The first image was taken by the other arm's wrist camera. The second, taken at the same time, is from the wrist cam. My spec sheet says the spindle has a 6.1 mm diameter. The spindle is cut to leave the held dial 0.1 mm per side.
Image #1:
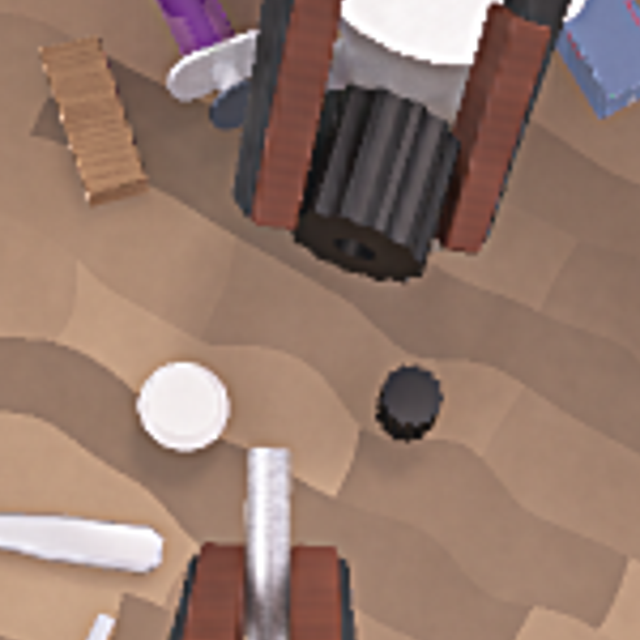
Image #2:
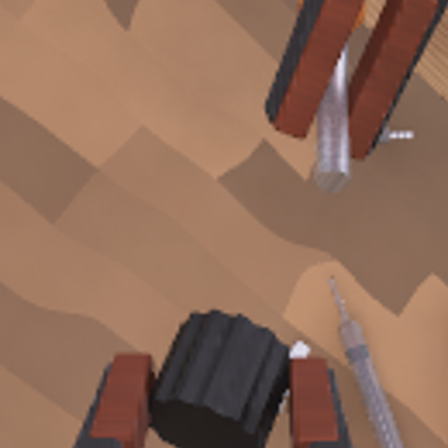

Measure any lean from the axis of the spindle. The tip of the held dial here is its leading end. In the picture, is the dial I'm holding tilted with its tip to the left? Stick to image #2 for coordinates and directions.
No
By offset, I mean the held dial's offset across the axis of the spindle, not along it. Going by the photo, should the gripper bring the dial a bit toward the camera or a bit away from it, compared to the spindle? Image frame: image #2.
A bit toward the camera, 8.3 mm.
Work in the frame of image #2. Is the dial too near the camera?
No
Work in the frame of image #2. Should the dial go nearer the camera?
Yes
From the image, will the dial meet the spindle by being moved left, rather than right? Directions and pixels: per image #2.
No
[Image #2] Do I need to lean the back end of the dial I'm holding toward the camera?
No.
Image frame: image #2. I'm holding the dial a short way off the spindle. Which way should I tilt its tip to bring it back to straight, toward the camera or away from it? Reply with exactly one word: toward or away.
toward
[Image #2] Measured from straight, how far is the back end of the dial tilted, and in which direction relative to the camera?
3°, toward the camera
